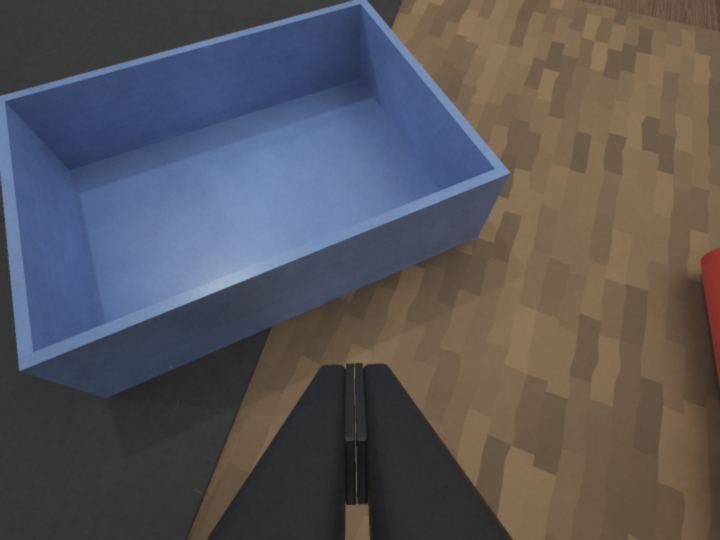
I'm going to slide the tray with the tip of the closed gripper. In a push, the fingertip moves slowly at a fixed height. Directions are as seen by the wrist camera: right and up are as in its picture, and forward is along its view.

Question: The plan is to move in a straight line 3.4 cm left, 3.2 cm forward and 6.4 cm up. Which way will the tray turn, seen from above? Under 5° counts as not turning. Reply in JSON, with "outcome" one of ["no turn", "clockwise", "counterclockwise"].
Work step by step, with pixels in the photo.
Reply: The push goes from [354, 389] to [265, 191].
In the photo, it goes mostly up.
The center of mass is at [255, 182]. Projected to the push's height, it's at [241, 142].
The push's line passes through the center of mass.
Pushing up, through the center of mass, slides it with almost no turn.
Answer: {"outcome": "no turn"}

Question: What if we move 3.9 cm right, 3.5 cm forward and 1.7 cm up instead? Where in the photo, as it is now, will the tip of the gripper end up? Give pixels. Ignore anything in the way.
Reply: [458, 315]

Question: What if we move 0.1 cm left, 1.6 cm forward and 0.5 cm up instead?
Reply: [352, 358]
